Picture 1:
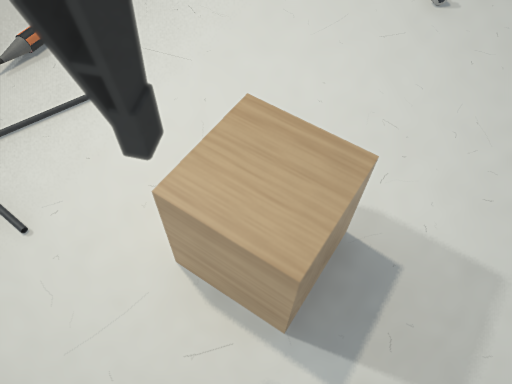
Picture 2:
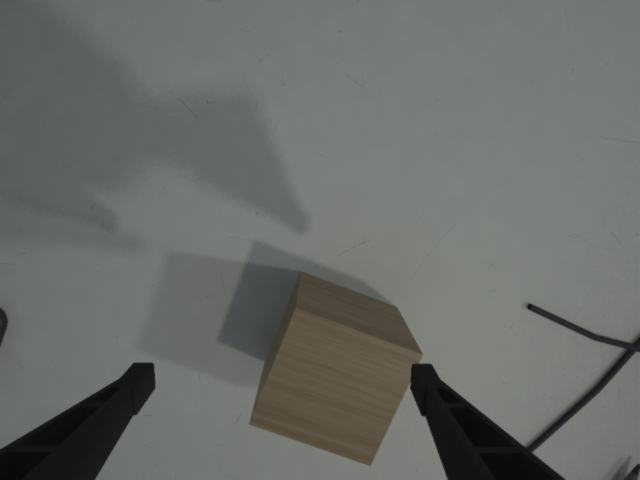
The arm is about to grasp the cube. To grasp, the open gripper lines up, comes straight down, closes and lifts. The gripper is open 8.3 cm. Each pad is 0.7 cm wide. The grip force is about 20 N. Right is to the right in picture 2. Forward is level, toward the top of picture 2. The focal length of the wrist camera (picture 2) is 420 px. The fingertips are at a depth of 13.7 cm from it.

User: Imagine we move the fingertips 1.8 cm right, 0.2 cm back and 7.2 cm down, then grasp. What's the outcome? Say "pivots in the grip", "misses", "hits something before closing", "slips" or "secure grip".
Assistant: slips

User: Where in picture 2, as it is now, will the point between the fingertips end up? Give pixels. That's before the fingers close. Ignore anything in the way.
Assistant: (331, 304)

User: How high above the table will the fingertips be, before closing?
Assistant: 3.4 cm

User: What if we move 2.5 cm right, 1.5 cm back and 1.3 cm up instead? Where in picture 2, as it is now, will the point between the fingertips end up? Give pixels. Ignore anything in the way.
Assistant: (364, 442)

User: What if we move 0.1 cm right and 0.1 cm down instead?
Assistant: (287, 375)
